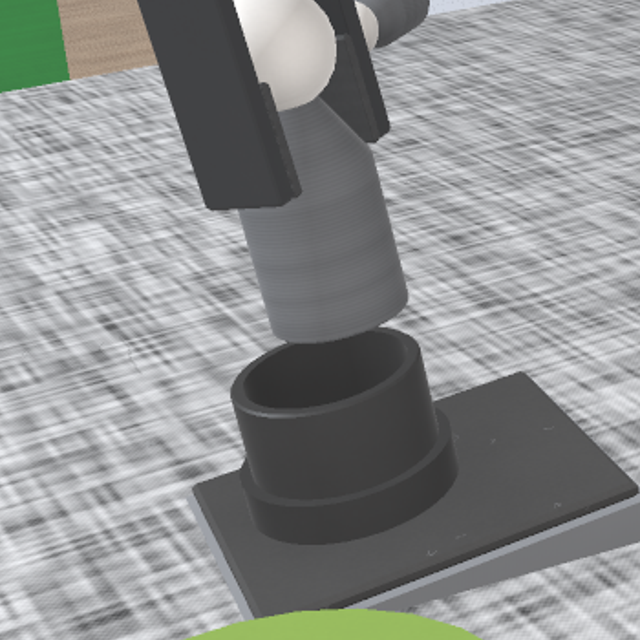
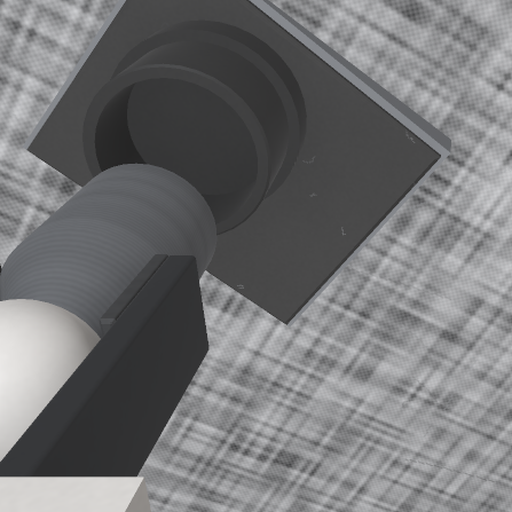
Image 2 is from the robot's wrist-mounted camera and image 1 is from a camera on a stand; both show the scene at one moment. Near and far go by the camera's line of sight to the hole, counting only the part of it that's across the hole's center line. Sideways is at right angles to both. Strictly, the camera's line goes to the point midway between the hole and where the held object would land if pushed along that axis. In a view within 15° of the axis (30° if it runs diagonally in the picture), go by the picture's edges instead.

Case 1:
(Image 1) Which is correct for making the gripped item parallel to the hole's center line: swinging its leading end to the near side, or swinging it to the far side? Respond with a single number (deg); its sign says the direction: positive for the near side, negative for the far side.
-3.2
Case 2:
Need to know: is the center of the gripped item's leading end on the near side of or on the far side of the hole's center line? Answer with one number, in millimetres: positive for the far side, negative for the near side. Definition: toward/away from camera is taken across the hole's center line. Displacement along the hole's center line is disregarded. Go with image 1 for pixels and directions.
-7
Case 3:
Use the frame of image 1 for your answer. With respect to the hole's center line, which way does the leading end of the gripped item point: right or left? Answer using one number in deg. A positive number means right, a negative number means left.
1.0
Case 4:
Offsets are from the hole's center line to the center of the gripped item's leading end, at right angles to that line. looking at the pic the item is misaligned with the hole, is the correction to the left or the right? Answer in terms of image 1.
to the left
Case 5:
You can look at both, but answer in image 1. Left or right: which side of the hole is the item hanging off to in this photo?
right
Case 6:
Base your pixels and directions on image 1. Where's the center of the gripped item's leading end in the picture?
[341, 315]
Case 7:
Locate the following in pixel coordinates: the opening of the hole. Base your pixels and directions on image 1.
[325, 368]
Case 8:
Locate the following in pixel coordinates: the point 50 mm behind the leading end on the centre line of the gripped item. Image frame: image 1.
[259, 10]
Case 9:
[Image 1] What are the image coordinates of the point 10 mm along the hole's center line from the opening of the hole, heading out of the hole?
[311, 313]
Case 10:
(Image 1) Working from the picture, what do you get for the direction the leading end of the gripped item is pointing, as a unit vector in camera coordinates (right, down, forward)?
[0.18, 0.93, 0.32]
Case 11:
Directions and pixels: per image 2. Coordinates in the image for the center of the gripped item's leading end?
[147, 227]
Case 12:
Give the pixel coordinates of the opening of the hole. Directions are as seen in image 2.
[176, 156]
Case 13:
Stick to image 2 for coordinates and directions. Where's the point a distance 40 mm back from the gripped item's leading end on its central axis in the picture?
[33, 368]
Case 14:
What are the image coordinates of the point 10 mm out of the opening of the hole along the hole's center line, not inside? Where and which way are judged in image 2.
[156, 180]
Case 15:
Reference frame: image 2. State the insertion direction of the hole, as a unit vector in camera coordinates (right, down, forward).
[0.00, -0.46, 0.89]
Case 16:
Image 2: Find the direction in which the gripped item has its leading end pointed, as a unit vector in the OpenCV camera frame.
[-0.03, -0.42, 0.91]
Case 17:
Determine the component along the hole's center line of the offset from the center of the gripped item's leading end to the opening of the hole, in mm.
11 mm
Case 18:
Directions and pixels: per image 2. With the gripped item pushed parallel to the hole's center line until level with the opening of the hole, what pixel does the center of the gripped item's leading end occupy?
[170, 198]
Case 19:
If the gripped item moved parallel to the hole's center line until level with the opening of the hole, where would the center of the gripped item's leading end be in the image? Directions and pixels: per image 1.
[356, 377]
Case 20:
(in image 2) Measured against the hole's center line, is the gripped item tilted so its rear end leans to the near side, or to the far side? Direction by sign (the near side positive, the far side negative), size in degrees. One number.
3.3
